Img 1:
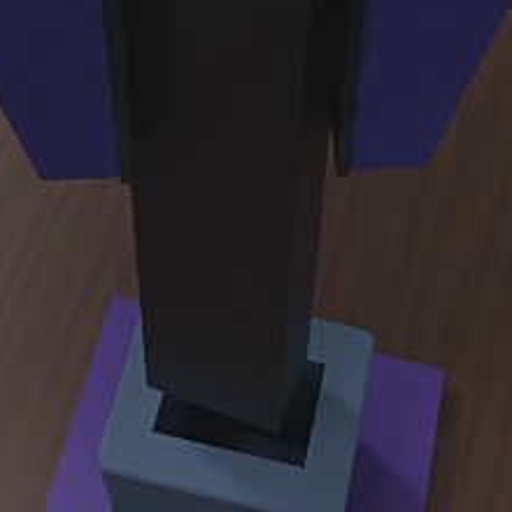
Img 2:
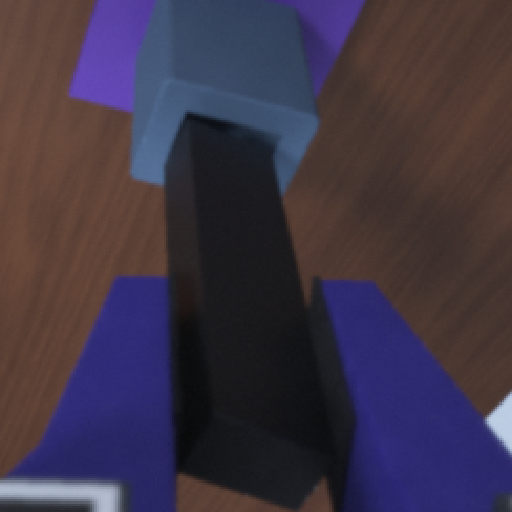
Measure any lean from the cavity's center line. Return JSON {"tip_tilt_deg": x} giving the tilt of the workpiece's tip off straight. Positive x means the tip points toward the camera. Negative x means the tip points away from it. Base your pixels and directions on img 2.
{"tip_tilt_deg": -8}
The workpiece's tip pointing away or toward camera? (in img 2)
away
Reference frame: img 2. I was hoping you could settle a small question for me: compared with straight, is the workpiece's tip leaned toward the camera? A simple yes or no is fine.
No
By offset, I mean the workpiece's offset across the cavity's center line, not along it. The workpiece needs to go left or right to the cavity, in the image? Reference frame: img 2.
Right
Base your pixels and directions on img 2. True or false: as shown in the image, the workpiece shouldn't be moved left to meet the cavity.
True
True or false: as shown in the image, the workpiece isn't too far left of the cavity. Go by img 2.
False
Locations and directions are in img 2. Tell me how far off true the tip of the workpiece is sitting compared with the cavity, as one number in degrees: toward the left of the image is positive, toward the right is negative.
2°
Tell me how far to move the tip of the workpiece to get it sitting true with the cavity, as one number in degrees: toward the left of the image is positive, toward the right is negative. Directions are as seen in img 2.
-2°
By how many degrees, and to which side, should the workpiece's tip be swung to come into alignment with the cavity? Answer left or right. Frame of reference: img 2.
2 degrees, right
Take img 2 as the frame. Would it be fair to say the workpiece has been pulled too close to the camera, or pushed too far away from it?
pulled
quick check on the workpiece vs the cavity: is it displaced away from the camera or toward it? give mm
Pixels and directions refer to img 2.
toward the camera, 1.7 mm
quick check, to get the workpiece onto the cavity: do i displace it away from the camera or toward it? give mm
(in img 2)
away from the camera, 1.7 mm
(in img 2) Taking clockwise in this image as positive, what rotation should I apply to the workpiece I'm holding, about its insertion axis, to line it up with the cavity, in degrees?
-7°
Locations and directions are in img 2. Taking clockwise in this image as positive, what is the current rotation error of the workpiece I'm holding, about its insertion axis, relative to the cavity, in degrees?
+7°
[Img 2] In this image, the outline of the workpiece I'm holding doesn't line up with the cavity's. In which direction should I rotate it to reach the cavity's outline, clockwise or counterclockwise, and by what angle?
Counterclockwise, 7°.
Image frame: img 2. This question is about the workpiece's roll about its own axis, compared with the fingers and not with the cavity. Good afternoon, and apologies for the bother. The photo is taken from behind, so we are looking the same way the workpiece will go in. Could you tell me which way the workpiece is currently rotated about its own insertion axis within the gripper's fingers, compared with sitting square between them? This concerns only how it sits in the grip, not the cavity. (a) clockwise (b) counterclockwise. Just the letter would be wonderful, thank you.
a
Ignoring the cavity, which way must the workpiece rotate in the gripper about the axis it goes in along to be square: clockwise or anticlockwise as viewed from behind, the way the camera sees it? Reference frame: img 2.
anticlockwise
